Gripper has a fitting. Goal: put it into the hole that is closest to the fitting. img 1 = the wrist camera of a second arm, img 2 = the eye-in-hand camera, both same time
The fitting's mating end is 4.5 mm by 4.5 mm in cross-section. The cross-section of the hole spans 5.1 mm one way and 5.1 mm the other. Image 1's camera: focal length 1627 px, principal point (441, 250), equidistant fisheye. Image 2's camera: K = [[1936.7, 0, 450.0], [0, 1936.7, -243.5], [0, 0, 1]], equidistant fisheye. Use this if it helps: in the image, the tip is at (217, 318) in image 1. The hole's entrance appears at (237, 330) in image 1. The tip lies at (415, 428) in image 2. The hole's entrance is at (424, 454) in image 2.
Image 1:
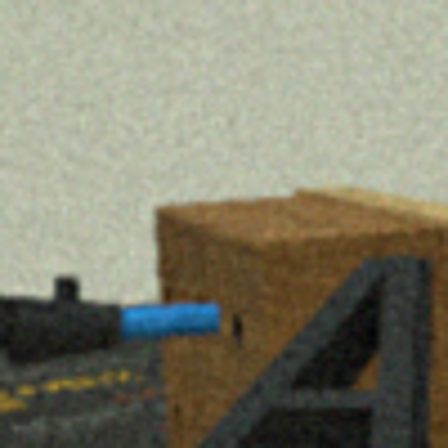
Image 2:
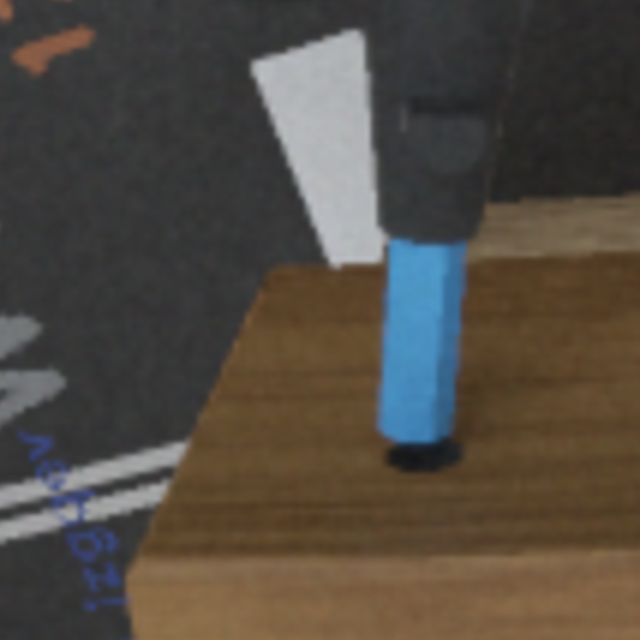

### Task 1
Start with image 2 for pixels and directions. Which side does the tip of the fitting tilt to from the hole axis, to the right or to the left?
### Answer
Left
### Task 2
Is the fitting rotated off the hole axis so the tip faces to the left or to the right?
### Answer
Left
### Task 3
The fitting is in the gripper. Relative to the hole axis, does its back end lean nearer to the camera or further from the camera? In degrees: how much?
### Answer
Nearer, 1.7°
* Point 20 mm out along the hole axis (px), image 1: (104, 342)
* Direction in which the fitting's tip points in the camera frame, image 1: [0.97, -0.05, 0.23]
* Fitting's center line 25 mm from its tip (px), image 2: (440, 56)
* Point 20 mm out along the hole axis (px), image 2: (397, 168)
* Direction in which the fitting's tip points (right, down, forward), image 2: [-0.07, 0.99, 0.13]
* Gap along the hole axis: 3.0 mm
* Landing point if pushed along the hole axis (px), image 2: (419, 468)
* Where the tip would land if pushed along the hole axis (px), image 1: (237, 316)
